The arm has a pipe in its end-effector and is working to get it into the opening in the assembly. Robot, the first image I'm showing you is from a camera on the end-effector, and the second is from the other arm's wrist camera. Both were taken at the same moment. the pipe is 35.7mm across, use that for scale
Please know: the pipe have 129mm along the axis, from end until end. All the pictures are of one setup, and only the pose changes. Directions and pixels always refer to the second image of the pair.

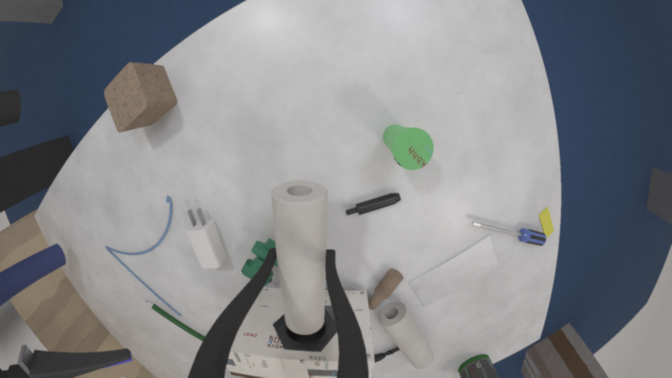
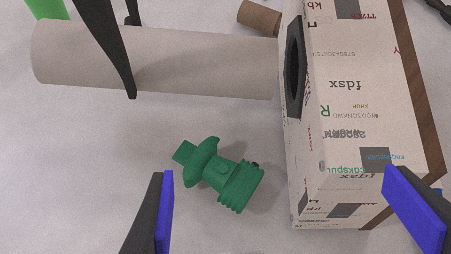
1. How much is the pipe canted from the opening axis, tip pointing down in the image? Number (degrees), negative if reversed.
5
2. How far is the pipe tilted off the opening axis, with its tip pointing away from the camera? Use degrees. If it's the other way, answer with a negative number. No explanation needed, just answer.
2
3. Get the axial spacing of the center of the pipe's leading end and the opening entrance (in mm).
11

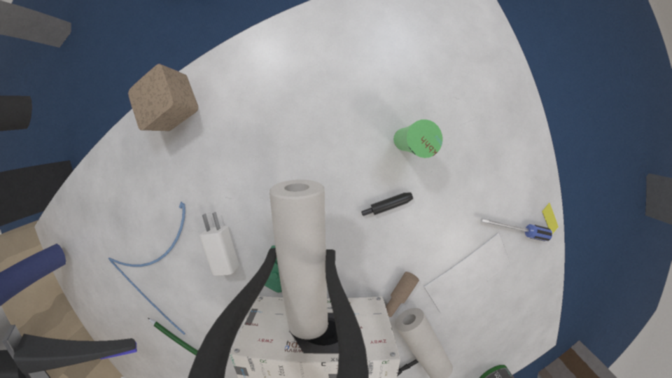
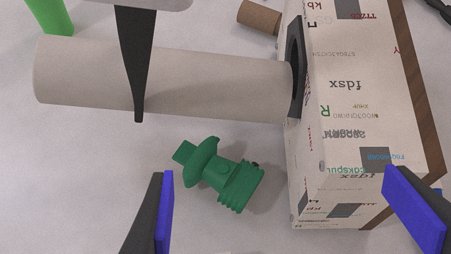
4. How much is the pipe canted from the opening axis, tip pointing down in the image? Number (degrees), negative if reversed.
6
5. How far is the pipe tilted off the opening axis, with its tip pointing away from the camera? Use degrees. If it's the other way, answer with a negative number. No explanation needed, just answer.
7
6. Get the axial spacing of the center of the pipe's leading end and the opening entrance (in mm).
6

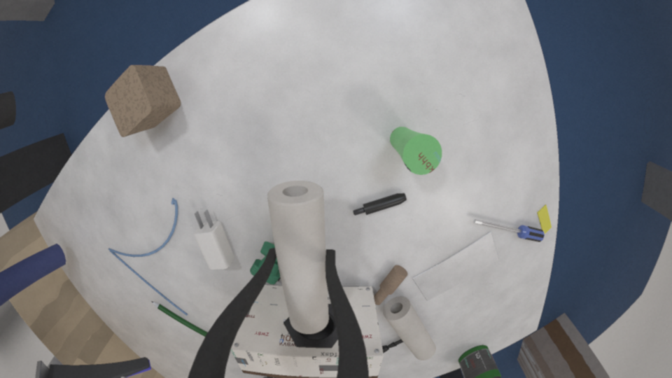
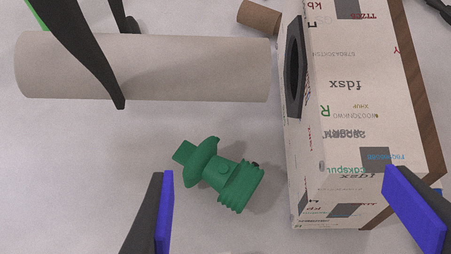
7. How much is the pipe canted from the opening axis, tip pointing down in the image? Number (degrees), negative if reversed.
2
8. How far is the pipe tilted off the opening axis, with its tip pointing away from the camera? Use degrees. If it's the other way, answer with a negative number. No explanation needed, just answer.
3
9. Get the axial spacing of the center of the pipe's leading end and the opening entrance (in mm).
16

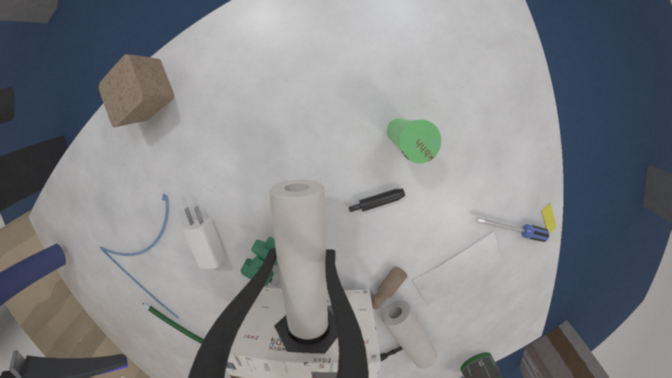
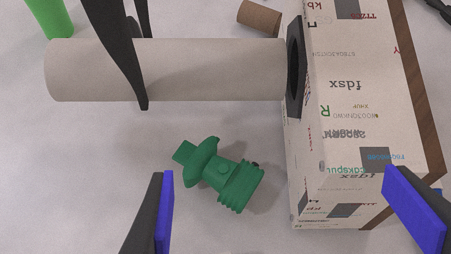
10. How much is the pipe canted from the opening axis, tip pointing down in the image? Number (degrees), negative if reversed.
0
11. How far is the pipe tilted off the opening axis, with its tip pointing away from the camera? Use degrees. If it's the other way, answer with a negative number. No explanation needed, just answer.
0
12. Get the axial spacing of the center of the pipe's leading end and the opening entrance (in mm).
6

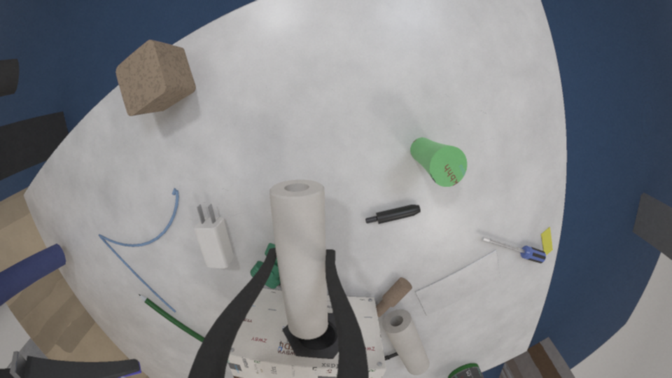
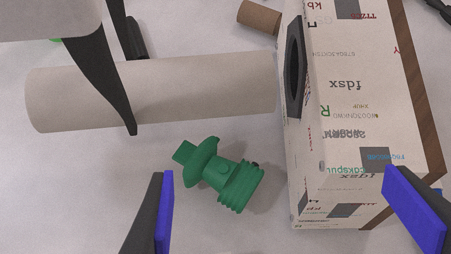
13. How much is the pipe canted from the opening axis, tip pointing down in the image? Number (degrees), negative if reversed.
-5
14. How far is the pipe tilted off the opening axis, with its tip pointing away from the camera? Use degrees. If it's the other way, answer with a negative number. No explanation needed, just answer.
3
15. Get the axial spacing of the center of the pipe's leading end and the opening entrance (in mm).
13
